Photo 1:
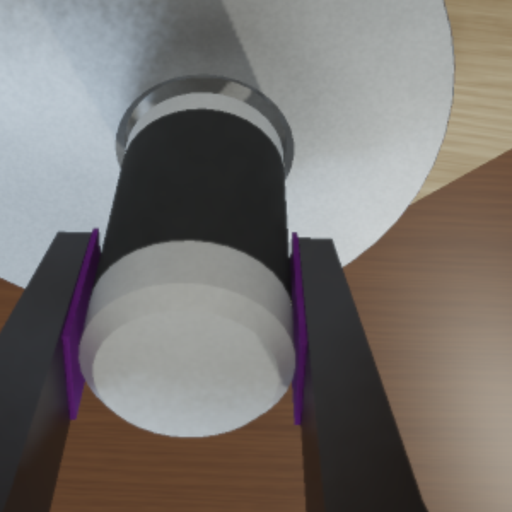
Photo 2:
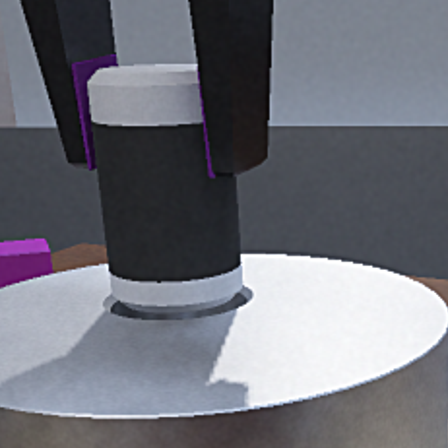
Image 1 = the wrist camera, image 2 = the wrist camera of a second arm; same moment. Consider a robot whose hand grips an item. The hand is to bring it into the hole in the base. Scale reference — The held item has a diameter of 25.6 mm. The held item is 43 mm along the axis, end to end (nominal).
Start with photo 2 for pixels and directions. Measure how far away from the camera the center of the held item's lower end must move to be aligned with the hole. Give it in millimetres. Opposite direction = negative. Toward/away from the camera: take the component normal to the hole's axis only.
-0.1
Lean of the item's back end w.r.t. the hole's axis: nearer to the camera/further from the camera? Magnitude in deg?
0 deg
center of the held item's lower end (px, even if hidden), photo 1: [205, 152]
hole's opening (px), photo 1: [204, 151]
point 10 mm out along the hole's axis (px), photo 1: [201, 190]
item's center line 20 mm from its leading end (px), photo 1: [197, 237]
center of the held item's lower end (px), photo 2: [178, 297]
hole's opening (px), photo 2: [179, 298]
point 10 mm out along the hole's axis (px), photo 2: [174, 248]
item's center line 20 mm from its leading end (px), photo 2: [169, 196]
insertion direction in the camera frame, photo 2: [0.01, 0.93, 0.37]
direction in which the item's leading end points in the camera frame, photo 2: [0.02, 0.93, 0.37]
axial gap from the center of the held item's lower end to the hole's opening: 0.2 mm
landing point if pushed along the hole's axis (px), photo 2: [179, 297]
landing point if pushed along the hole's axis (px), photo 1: [205, 151]
